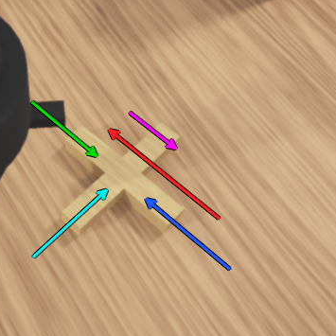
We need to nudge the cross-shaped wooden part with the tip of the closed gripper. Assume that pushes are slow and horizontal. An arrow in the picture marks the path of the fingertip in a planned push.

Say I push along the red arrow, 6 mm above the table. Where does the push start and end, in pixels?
From [218, 217] to [110, 130]

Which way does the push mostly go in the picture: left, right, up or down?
left

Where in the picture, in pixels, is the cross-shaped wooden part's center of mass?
[122, 177]

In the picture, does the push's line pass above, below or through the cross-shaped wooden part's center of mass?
Above it

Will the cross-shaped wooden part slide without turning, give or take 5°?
No
